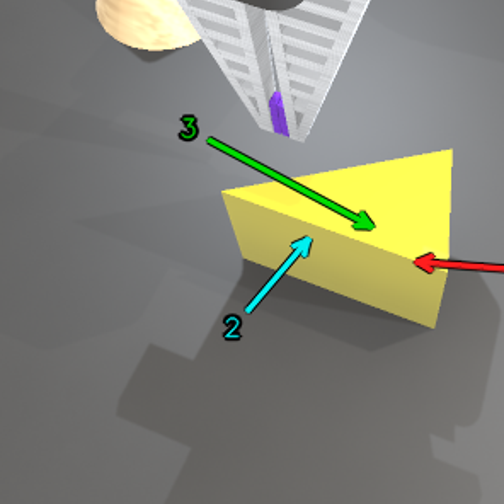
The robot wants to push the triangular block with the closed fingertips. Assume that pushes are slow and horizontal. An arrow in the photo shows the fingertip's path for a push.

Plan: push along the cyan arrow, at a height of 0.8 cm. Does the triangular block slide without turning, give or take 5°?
No
